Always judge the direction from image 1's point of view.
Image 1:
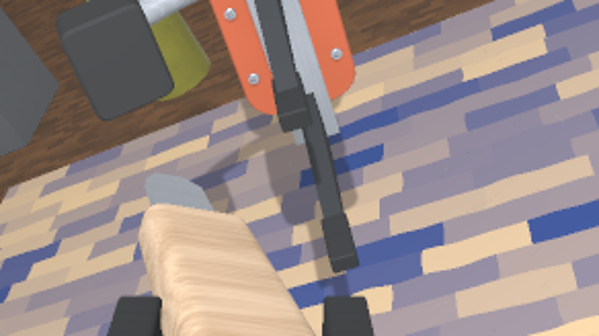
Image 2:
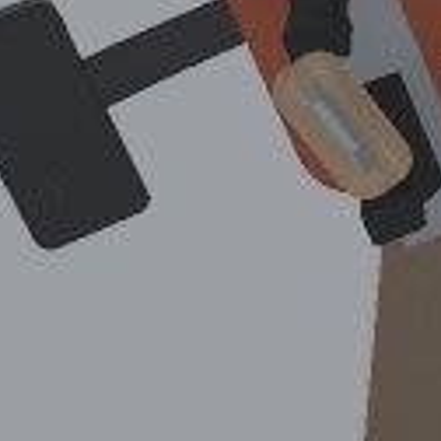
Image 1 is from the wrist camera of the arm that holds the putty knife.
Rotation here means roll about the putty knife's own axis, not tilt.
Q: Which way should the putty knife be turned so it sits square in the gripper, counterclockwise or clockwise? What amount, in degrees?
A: Counterclockwise, 14.3 deg
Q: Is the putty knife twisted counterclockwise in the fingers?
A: No
